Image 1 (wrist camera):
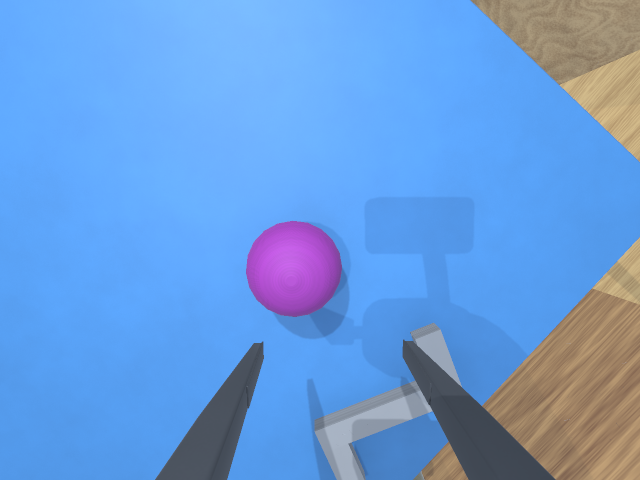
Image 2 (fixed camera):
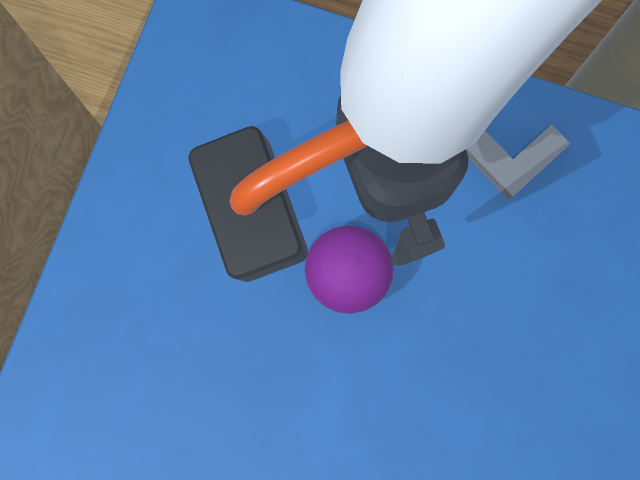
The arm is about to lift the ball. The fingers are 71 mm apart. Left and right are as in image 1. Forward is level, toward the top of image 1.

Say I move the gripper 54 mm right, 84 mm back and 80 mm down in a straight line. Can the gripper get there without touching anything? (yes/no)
yes
